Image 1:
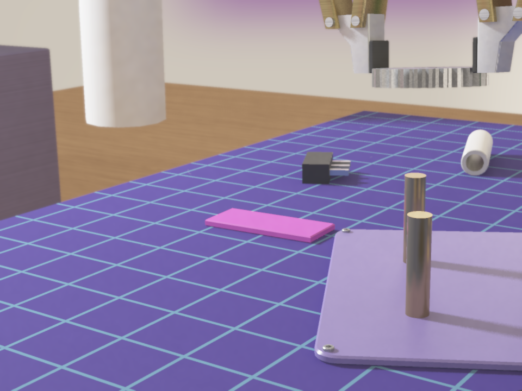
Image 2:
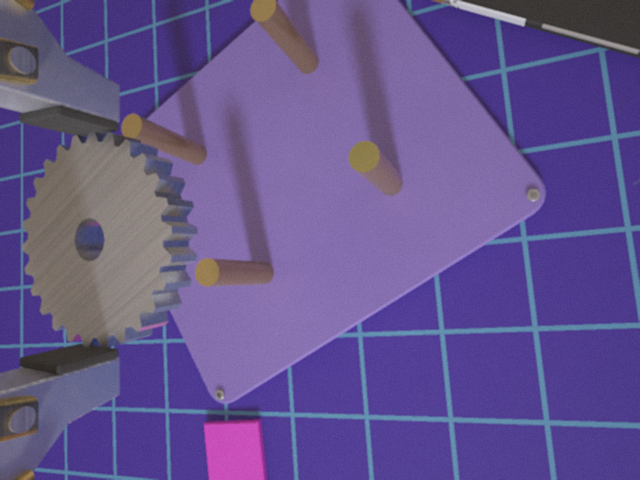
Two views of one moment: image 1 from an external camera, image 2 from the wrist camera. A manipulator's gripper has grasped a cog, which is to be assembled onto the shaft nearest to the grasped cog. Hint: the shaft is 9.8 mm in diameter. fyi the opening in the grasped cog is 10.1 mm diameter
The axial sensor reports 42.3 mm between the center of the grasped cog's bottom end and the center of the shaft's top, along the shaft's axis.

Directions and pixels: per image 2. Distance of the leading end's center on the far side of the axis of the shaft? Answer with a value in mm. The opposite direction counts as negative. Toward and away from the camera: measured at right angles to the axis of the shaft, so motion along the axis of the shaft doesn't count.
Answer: -2.3

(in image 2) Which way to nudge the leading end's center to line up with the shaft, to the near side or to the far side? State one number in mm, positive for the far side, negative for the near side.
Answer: 2.3

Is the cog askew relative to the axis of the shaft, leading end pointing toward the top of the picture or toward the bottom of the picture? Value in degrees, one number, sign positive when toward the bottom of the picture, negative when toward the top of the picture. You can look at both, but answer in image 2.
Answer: -5

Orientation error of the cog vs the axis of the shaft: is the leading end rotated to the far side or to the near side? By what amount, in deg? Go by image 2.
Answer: near side, 5°
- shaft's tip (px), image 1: [415, 175]
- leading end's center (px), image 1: [429, 86]
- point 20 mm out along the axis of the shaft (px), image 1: [416, 132]
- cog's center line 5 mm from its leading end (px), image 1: [429, 74]
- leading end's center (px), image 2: [118, 239]
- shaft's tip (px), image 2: [206, 272]
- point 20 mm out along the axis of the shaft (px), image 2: [167, 271]
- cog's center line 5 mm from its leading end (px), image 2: [100, 239]
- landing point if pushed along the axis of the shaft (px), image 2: [214, 249]
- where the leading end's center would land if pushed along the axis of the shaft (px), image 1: [427, 178]

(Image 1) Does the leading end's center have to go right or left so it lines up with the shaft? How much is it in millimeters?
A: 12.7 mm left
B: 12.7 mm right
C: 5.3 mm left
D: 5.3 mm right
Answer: C

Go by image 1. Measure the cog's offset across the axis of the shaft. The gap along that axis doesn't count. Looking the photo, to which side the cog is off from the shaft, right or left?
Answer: Right
